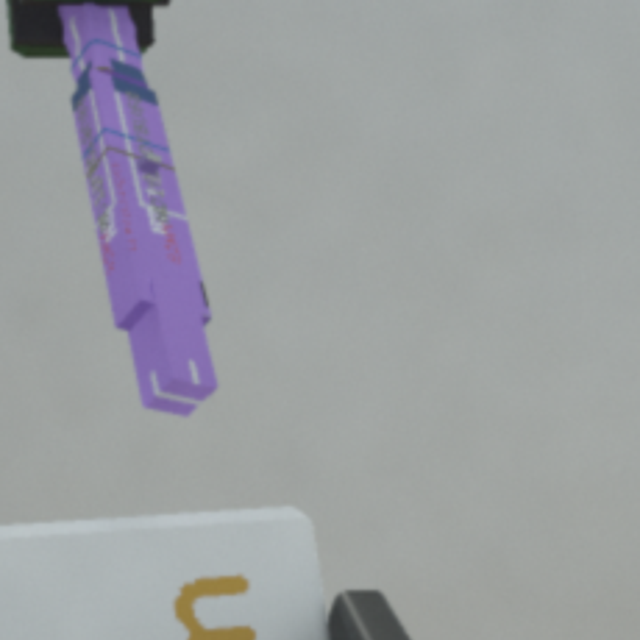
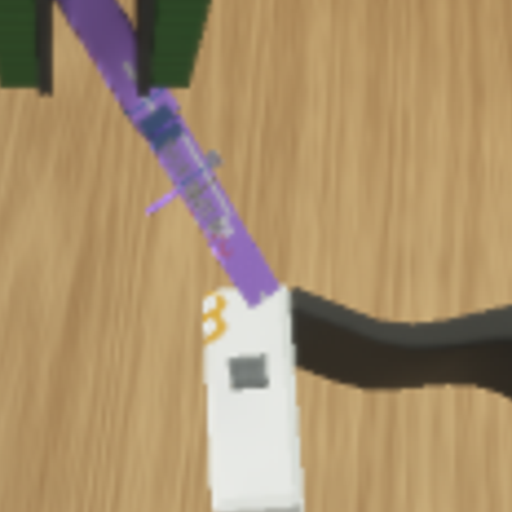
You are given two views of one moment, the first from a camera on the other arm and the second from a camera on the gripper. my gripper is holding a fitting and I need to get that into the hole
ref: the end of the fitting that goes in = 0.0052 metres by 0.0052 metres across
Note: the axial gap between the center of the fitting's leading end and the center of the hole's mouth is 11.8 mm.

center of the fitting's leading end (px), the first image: (180, 398)
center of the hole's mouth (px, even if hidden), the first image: (120, 533)
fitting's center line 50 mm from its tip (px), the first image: (101, 42)
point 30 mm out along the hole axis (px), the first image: (89, 238)
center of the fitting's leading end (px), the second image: (258, 288)
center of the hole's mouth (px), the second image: (248, 372)
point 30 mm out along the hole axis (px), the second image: (233, 251)
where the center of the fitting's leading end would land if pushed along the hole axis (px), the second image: (262, 333)
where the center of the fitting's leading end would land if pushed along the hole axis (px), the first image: (196, 521)
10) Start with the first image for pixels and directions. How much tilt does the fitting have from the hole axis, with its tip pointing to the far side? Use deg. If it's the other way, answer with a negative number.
-14.3
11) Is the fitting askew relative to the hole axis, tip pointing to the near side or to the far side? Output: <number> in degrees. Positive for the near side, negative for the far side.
+14.3
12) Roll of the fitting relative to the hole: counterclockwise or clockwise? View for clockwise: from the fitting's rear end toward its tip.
counterclockwise
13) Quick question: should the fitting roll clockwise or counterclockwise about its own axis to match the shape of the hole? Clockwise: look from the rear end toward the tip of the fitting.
clockwise
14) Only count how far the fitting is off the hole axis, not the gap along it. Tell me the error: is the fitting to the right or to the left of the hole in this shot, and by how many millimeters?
To the right, 6.9 millimeters
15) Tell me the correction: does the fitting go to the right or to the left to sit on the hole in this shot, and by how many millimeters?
To the left, 6.9 millimeters
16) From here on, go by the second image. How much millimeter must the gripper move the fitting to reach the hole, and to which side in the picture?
2.8 mm to the left
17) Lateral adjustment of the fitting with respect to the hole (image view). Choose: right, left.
Left
